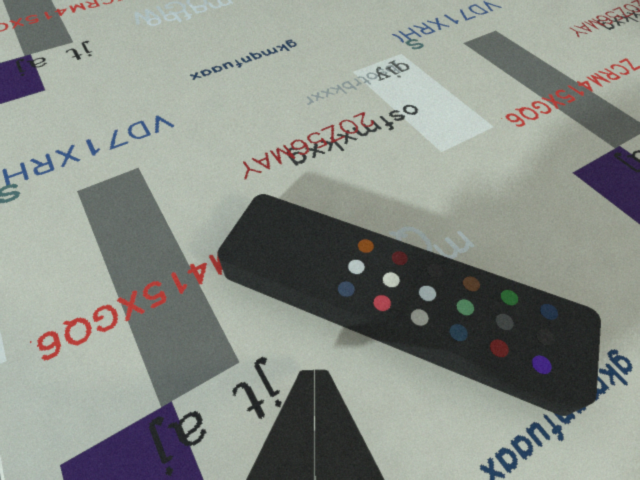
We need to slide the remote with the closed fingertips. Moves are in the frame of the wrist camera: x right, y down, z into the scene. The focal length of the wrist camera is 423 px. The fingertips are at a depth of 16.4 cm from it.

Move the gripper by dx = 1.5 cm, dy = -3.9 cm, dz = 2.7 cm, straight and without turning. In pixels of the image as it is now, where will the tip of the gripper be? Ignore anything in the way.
[349, 269]

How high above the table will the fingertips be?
1.1 cm

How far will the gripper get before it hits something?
About 2.5 cm
